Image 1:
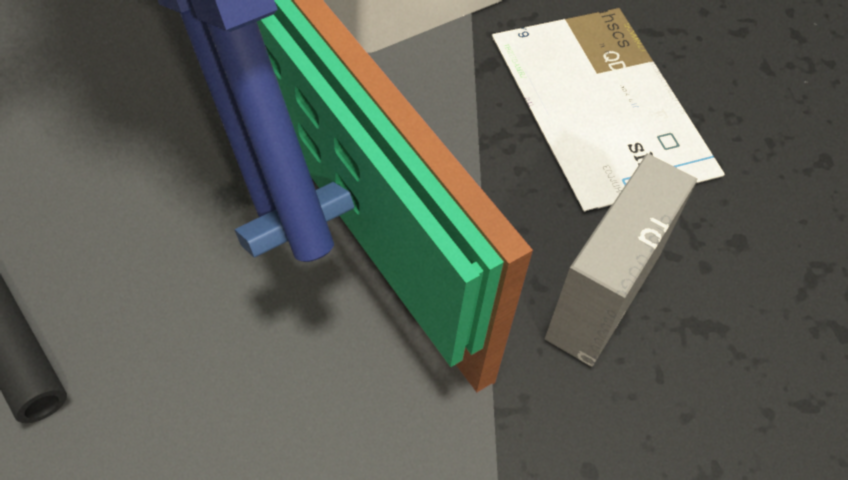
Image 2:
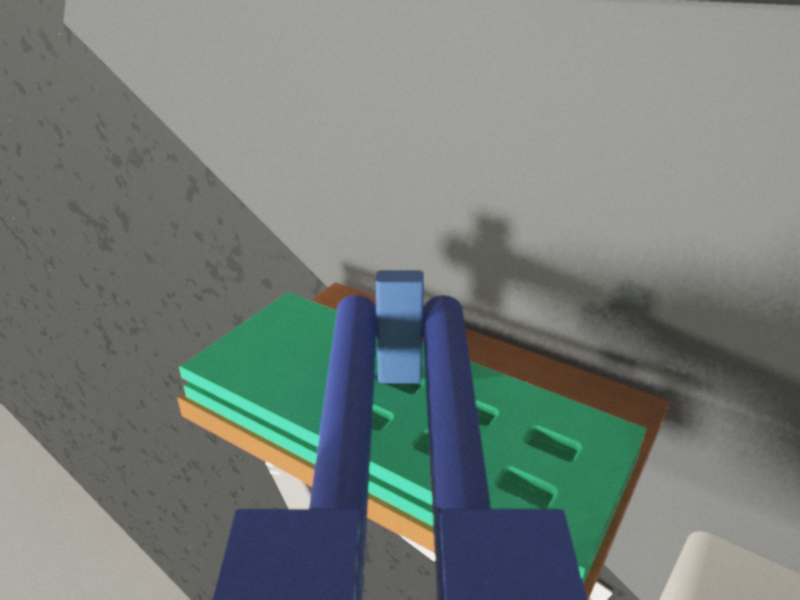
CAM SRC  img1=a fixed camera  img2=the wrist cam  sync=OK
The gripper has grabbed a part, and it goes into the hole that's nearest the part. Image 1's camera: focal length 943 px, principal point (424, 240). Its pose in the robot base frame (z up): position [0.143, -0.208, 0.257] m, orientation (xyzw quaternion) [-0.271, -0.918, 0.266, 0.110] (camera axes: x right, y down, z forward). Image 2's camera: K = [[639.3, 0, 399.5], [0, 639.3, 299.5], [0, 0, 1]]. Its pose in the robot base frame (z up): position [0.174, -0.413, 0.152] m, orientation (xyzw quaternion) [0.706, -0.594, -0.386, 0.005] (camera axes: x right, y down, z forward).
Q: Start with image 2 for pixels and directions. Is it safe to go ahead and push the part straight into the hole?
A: Not yet. Twist the part 33 degrees clockwise, as seen from its back end. Then push it straight in.
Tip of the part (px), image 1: (343, 195)
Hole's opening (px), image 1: (347, 193)
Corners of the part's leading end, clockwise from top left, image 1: (331, 181), (349, 191), (355, 209), (337, 198)
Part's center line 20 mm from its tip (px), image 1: (279, 226)
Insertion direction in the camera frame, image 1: [0.83, -0.44, 0.34]
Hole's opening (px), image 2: (399, 379)
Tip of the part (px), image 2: (400, 375)
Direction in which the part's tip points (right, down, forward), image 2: [0.00, 0.83, 0.55]
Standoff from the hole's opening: 1.3 mm
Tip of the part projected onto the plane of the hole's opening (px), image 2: (400, 379)
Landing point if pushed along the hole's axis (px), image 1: (347, 193)
